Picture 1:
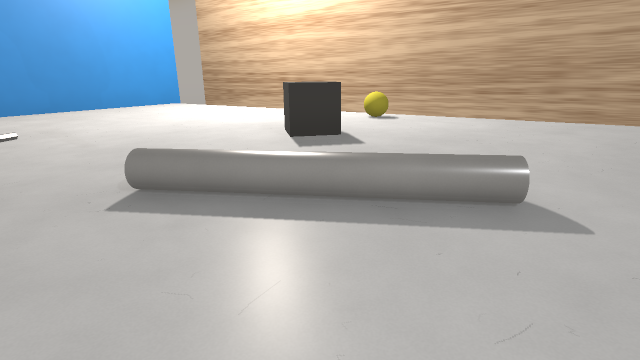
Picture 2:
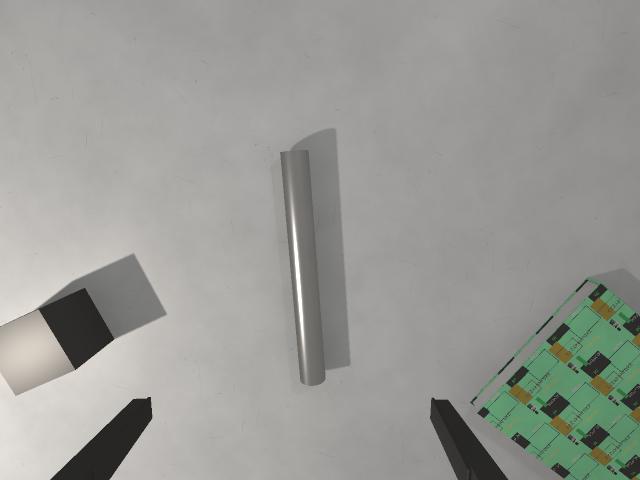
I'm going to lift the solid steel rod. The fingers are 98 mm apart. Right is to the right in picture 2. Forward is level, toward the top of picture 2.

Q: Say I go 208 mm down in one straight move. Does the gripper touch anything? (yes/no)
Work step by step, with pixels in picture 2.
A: Path of the gripper's tip: (291, 407) to (309, 265)
Height above the table: 203 mm to -5 mm
After 203 mm, a finger hits the table at (363, 270).
Answer: yes
